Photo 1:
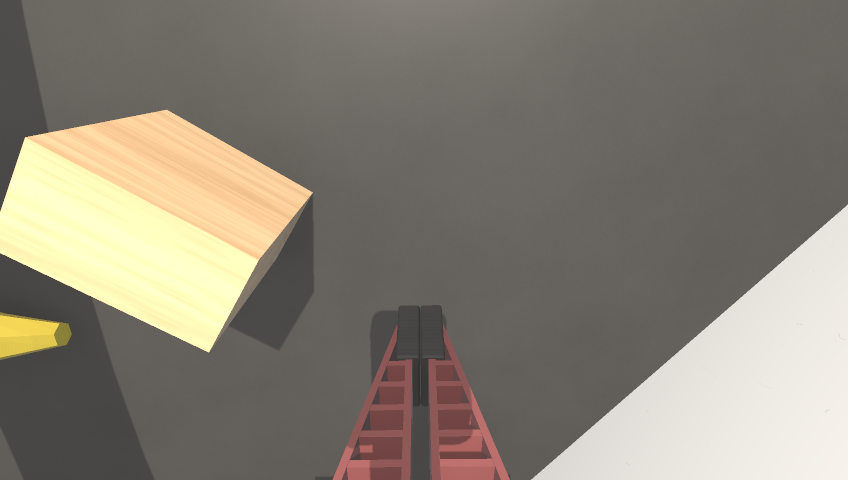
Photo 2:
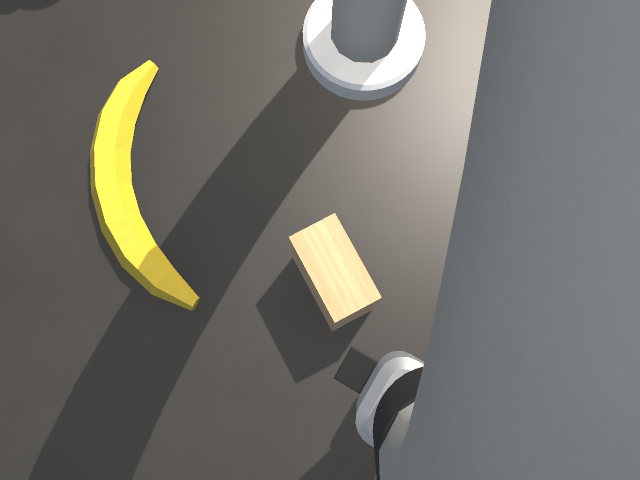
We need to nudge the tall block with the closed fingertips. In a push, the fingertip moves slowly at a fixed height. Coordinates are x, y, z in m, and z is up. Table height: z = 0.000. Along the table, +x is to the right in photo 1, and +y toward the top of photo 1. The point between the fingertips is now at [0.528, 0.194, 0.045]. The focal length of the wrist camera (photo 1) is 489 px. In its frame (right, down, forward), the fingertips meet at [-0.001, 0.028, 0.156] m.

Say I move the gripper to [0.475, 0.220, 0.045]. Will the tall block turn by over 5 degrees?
No

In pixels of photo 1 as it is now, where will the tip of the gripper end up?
[243, 255]
